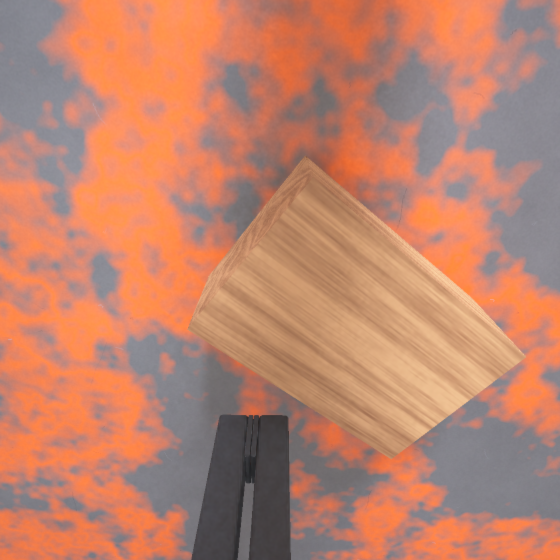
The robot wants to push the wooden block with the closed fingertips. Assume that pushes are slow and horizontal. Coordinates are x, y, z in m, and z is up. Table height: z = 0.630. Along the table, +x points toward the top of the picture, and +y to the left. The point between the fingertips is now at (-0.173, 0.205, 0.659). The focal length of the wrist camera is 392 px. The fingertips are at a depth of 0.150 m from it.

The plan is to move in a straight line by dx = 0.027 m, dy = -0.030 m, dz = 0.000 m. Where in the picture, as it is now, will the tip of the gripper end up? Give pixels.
(338, 372)

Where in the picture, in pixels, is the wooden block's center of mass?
(349, 311)

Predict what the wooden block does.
It slides, and turns counterclockwise by about 20° (seen from above).

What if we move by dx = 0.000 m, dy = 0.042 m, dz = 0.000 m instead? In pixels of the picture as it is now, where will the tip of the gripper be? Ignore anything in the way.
(144, 427)

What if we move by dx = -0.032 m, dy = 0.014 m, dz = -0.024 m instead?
(230, 440)

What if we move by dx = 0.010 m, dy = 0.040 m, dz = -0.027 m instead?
(164, 363)

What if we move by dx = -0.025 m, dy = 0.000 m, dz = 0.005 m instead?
(255, 483)

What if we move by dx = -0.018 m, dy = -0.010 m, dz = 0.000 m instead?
(279, 461)

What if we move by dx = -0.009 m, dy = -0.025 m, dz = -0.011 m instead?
(316, 423)

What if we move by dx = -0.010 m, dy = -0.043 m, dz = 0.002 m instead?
(364, 451)
